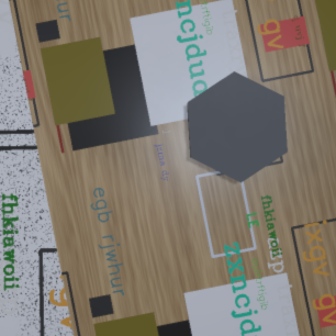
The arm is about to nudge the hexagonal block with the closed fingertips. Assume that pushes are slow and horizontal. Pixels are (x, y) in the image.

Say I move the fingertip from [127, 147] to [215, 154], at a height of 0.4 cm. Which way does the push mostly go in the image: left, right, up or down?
right

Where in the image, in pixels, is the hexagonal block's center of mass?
[235, 127]

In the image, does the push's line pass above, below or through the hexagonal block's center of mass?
Below it

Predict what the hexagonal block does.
It slides, and turns counterclockwise by about 15° (seen from above).
